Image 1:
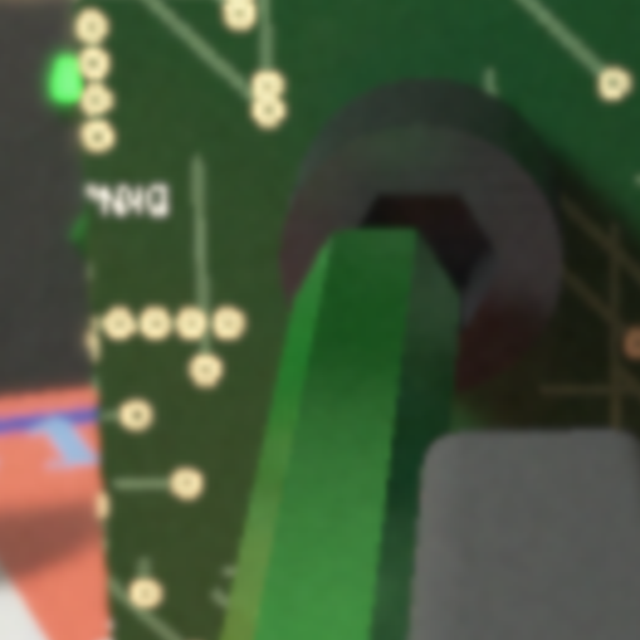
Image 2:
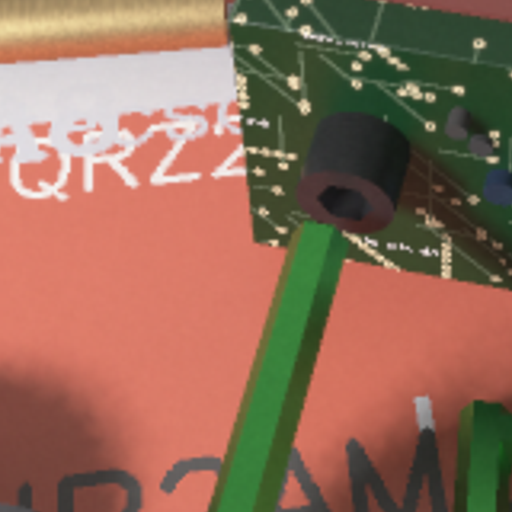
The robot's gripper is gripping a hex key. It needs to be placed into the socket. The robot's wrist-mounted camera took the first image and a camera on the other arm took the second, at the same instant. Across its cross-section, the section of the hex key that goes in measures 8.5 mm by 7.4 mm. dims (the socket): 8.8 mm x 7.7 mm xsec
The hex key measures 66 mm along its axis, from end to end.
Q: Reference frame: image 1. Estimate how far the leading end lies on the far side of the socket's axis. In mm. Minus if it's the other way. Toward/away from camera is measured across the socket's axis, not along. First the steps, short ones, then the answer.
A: Image 1: leading end at [377, 296], socket at [420, 263]
Image 2: leading end at [321, 235], socket at [344, 203]
Let g be the gap along the axis, d the offset away from image 1's camera, and s the offset to the right in image 1
s ≈ -1.9 mm
In image 1 it looks 2.0 mm out along the axis: 0.28 g + 0.96 d + 0.02 s = 2.0
In image 2 it looks 5.3 mm out along the axis: 0.83 g + 0.55 d - 0.01 s = 5.3
Solving: g = 6.1 mm, d = 0.3 mm
Answer: +0.3
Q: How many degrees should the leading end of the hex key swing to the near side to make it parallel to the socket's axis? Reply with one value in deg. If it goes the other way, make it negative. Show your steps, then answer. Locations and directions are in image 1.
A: Leading end at [377, 296]
30 mm back along its center line: [347, 503]
If it were straight, that would be at [340, 493]
The difference has a component of 9.1 px to the far side
At about 21.65 px/mm, that's 9.1 / 21.65 = 0.4 mm
Its back end leans asin(0.4 / 30) = 1° that way, so its leading end points to the near side
Answer: -1
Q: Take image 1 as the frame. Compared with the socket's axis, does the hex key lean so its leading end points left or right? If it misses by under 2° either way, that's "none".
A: none
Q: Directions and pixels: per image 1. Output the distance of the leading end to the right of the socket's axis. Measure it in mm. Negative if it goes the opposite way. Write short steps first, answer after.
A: Leading end at [377, 296], socket at [420, 263]
Gap along the axis ≈ 6.1 mm
Pushed straight in, it lands at [383, 263]
Its miss has a component of 35.7 px left
Scale that way ≈ 18.87 px/mm
Offset = 35.7 / 18.87 = 1.9 mm
Answer: -1.9
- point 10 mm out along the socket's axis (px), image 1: [411, 318]
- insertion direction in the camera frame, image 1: [0.02, -0.33, 0.94]
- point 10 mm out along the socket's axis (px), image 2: [327, 259]
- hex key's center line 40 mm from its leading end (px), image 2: [246, 492]
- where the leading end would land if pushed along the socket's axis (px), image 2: [332, 200]
